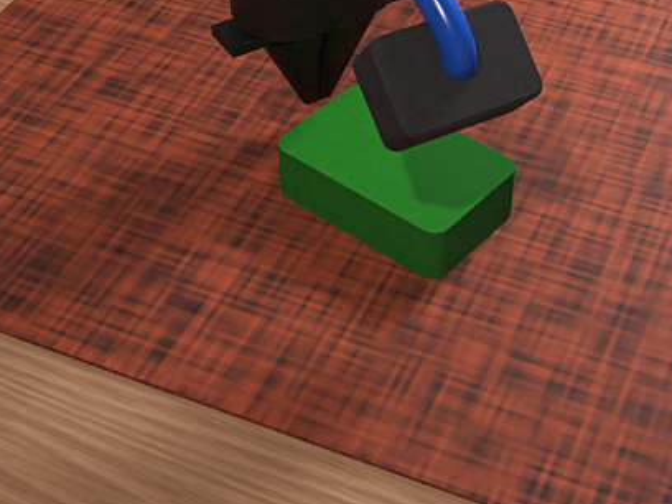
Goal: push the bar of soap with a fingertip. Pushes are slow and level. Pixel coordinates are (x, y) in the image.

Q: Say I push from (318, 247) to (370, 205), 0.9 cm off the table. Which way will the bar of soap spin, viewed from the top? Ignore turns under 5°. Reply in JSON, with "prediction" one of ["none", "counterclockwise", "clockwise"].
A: {"prediction": "none"}

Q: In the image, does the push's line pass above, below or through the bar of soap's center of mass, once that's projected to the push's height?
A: Through it

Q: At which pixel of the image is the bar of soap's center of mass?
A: (395, 177)

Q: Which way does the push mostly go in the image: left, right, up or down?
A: right
